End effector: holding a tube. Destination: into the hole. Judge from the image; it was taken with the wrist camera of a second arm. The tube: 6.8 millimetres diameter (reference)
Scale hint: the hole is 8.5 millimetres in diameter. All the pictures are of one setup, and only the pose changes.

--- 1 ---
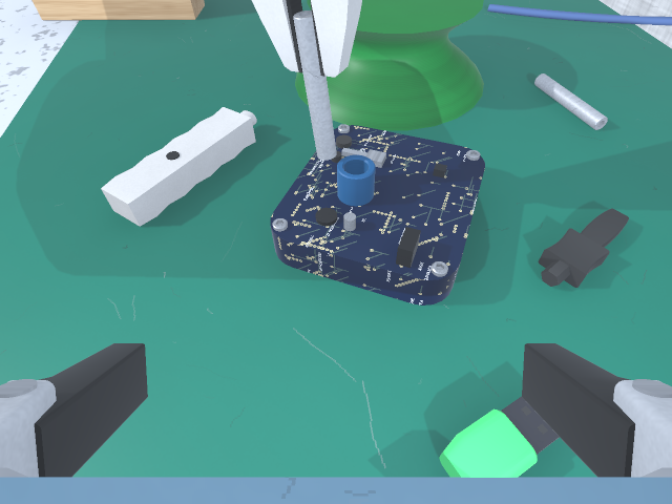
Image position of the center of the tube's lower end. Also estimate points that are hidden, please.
[327, 154]

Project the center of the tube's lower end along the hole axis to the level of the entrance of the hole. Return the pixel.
[327, 156]

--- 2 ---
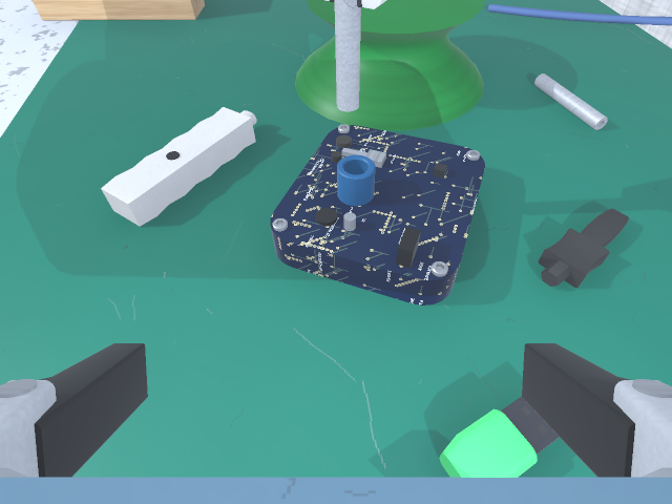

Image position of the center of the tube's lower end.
[347, 105]

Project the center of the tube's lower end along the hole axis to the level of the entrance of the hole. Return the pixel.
[347, 163]

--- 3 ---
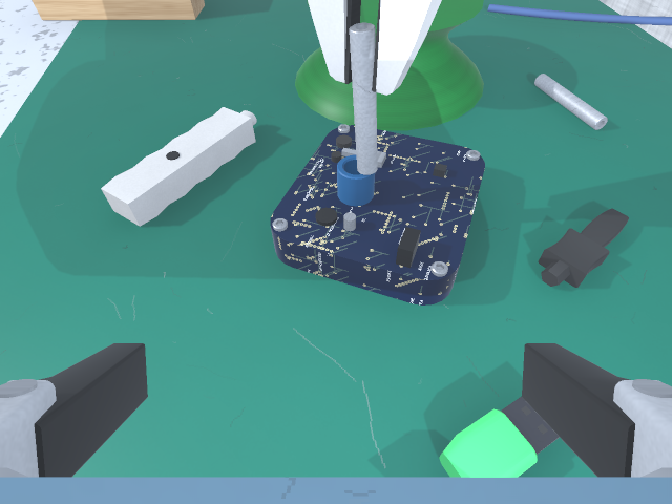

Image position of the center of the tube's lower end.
[367, 168]

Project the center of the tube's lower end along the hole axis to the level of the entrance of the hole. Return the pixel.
[367, 169]

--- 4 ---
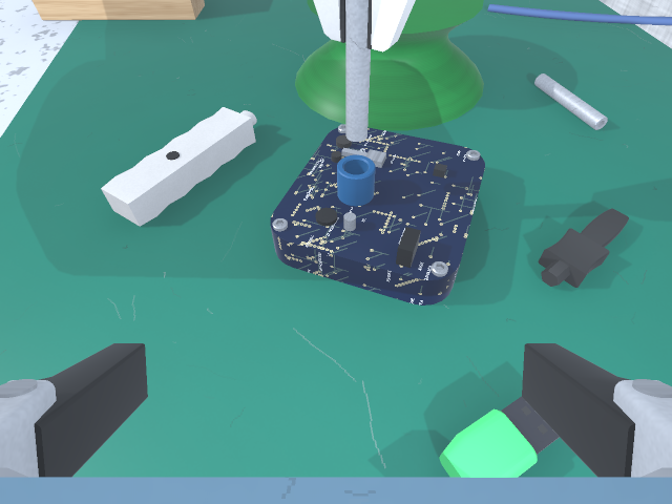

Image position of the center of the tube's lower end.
[356, 135]

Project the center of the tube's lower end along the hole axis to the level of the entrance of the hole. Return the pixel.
[356, 165]

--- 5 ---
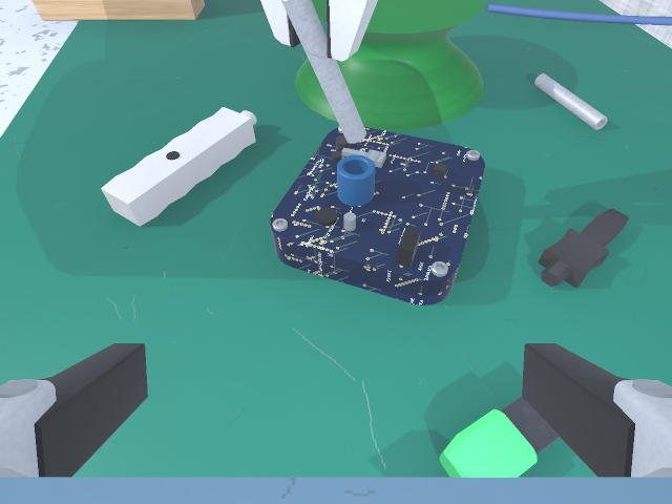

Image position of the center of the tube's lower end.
[356, 136]

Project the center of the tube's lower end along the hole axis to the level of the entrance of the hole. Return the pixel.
[355, 165]

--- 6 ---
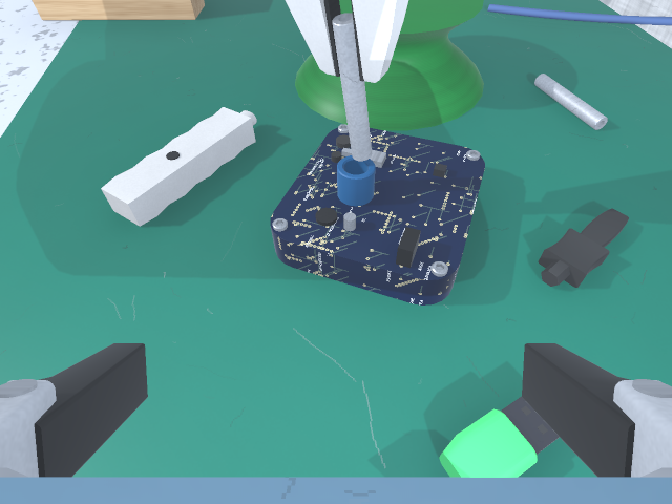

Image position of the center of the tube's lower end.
[362, 154]

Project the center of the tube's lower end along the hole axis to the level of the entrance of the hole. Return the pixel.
[361, 160]

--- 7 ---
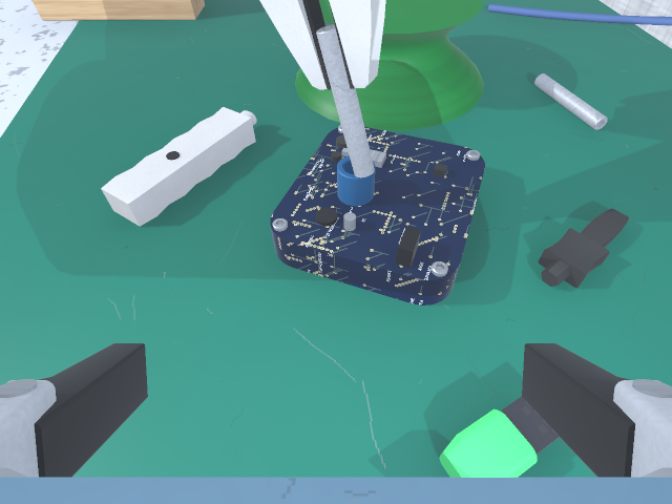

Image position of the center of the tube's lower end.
[364, 172]

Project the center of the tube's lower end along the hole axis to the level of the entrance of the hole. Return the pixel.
[364, 174]

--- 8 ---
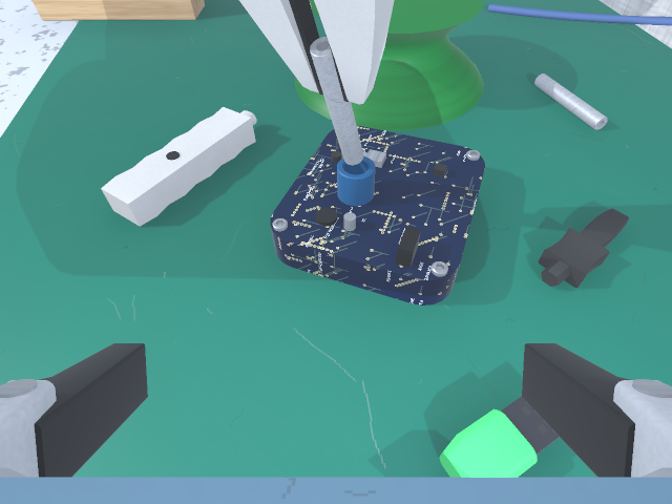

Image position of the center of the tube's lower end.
[353, 156]

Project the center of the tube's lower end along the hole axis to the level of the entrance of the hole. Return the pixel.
[353, 163]
